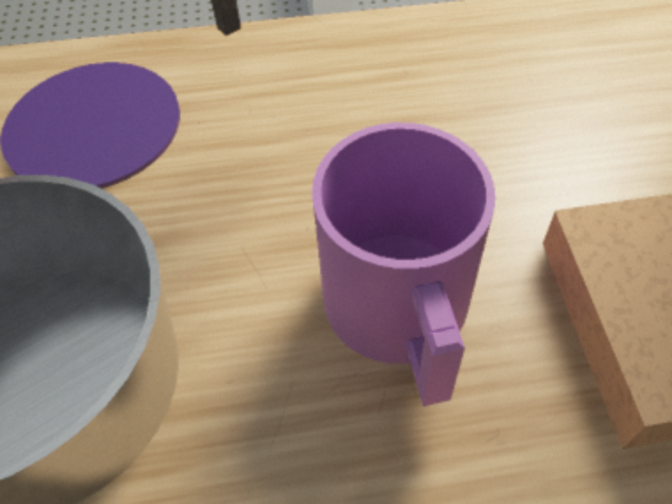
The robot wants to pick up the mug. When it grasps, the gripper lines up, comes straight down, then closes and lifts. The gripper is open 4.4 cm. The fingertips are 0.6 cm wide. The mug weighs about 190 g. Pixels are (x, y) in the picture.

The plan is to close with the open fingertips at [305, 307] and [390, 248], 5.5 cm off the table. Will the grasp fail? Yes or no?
No
